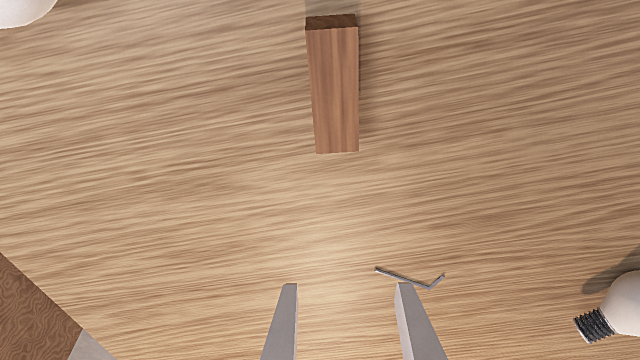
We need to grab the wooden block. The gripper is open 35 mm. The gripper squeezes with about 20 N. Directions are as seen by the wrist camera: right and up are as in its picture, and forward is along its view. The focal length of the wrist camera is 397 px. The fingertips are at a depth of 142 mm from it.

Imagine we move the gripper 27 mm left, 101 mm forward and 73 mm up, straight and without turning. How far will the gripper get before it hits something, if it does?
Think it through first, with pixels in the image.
Path of the gripper's tip: [346, 291] to [292, 126]
Height above the table: 141 mm to 16 mm
After 122 mm, a finger hits the wooden block at [322, 123].
Answer: About 122 mm
